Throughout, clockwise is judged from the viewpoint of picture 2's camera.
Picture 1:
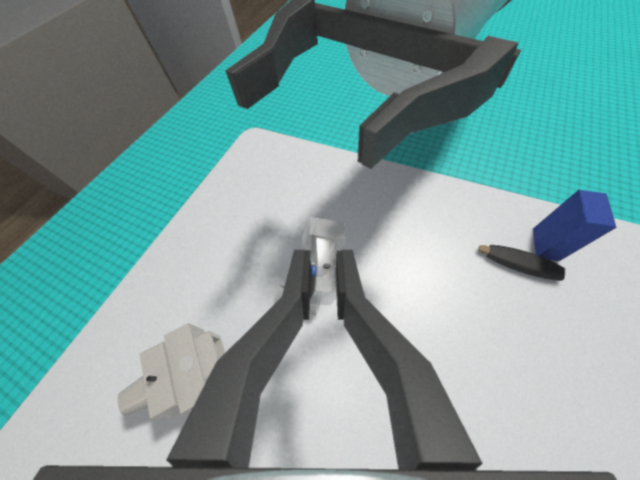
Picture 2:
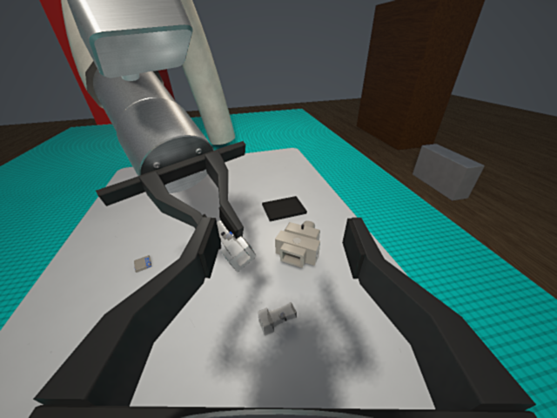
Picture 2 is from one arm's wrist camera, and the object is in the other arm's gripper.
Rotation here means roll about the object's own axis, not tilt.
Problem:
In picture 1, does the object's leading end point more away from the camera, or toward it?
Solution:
away
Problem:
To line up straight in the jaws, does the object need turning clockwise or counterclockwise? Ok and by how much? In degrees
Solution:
clockwise, 14.4 degrees
